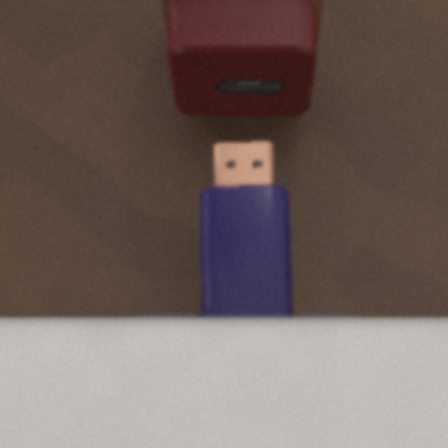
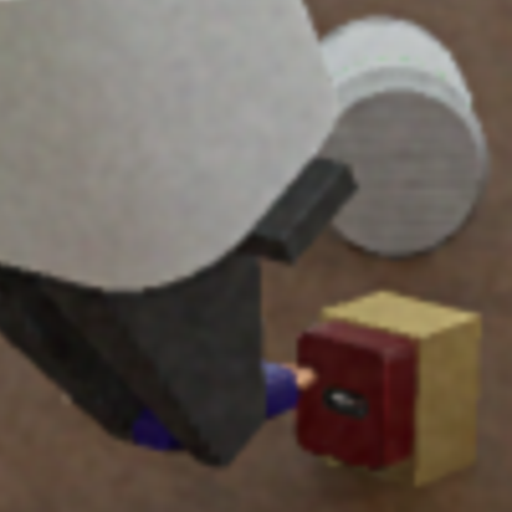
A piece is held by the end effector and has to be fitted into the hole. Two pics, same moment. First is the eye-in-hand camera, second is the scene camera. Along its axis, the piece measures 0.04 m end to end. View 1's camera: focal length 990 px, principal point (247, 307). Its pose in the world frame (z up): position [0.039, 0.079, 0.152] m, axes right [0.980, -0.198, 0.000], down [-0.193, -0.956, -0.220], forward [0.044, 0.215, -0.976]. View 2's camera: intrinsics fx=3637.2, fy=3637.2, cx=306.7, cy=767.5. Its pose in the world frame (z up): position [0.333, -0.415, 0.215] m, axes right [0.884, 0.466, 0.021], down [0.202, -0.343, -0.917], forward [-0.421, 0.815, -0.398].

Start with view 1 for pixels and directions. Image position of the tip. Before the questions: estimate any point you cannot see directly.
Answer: (243, 144)
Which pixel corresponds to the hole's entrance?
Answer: (250, 86)
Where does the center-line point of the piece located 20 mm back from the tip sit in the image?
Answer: (246, 285)
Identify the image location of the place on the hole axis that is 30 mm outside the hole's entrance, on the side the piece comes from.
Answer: (249, 281)
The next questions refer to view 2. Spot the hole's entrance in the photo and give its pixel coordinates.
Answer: (345, 402)
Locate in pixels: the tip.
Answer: (297, 373)
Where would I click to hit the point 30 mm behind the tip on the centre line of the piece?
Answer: (188, 419)
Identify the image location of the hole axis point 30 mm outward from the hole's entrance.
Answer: (235, 440)
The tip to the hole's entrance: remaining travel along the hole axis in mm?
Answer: 12.4 mm
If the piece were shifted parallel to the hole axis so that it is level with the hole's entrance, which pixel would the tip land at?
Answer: (341, 358)
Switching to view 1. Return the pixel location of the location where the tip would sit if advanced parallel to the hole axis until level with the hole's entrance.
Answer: (244, 61)
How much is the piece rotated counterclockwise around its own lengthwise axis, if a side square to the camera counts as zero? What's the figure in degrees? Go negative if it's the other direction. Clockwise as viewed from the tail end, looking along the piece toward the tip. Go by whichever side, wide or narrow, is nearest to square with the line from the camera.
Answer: 0
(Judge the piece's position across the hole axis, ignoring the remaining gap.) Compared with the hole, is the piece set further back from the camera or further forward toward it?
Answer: Further forward
